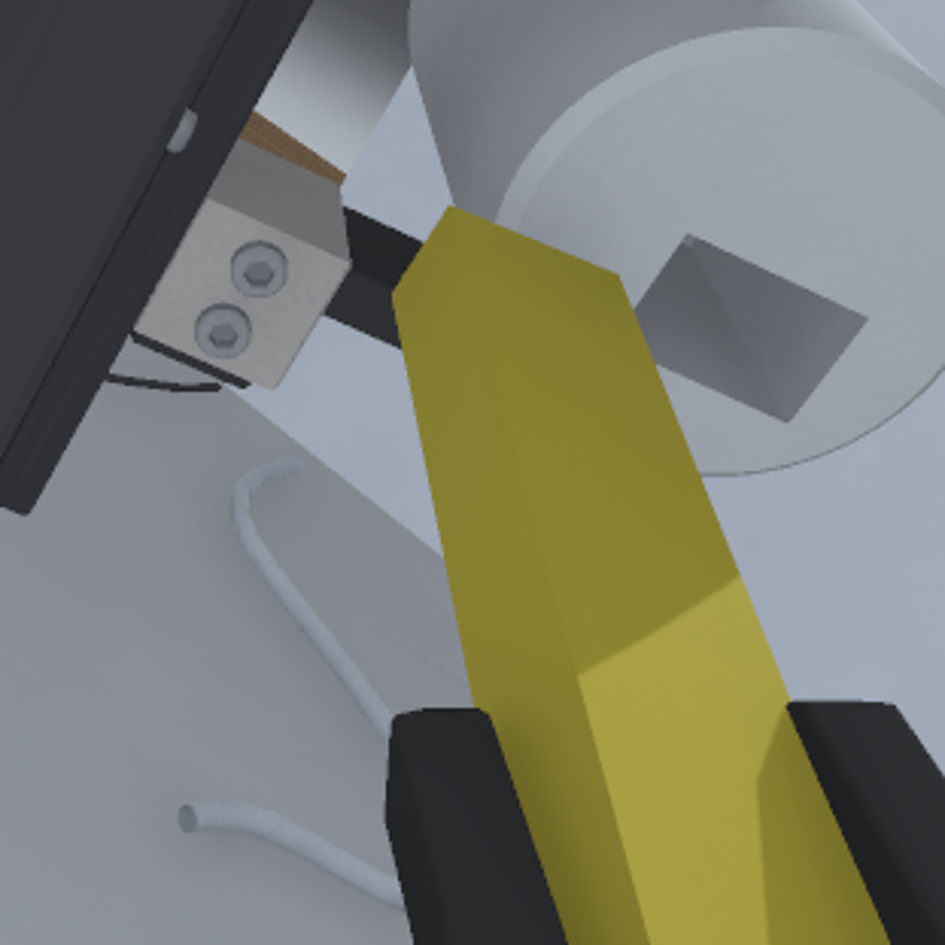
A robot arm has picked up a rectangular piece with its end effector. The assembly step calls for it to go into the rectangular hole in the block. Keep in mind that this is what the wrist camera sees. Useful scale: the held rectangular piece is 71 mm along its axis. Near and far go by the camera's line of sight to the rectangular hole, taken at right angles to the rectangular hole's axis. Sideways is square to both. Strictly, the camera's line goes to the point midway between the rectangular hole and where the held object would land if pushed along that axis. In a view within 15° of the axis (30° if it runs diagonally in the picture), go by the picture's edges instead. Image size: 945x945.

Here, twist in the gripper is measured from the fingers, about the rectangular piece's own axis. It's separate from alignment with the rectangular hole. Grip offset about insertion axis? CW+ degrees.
+24°
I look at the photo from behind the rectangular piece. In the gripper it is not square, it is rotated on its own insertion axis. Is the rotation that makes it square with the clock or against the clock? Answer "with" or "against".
against
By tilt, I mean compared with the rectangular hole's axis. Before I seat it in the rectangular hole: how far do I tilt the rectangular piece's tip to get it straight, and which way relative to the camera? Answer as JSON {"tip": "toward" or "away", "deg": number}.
{"tip": "away", "deg": 5}
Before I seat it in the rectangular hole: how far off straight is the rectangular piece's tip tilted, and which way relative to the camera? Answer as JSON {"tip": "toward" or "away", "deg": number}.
{"tip": "toward", "deg": 5}
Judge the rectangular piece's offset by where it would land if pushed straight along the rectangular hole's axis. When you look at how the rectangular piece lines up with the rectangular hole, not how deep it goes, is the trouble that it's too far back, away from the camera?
No
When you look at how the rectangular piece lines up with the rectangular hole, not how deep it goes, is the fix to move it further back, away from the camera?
Yes
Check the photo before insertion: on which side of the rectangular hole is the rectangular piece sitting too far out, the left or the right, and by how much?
The left, 16.7 mm
